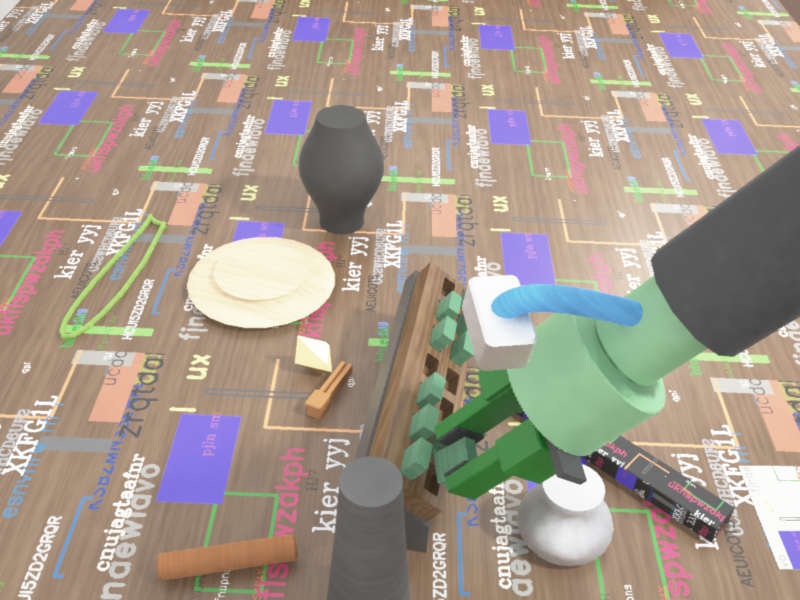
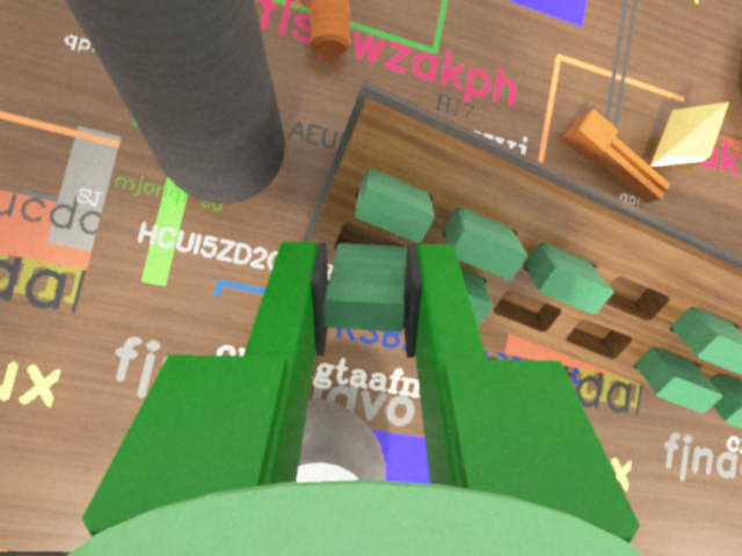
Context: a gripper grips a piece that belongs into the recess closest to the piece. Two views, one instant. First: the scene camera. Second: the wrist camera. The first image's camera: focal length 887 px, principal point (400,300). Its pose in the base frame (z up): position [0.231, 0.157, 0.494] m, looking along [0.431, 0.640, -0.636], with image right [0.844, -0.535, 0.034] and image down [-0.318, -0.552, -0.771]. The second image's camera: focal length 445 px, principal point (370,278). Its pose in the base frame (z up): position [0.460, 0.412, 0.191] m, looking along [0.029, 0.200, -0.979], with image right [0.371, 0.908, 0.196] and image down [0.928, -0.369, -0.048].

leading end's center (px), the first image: (441,470)
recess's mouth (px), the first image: (433,479)
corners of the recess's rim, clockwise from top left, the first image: (429,461), (442,470), (437,497), (423,488)
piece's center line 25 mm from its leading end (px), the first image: (469,454)
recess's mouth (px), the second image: (369,248)
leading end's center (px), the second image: (371,258)
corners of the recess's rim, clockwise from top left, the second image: (344,221), (407,246), (393,274), (332,250)
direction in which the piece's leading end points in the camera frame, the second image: [0.08, -0.59, 0.80]
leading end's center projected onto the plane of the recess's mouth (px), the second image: (372,243)
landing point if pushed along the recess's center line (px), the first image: (430,477)
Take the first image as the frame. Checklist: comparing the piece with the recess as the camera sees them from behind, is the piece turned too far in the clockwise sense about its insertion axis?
No
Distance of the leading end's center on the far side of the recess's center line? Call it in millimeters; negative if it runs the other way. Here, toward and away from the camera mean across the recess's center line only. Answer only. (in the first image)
-0.9
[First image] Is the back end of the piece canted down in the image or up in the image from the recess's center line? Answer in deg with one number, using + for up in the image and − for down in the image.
-5
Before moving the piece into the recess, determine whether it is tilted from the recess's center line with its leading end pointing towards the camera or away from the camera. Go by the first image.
towards
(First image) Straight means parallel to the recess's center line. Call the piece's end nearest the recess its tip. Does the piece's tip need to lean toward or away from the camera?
It needs to lean away from the camera.
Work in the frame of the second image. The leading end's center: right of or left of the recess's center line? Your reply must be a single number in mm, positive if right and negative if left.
0.9
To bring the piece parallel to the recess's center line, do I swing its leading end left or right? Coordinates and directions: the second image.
left
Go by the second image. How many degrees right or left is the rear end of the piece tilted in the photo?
2° left.
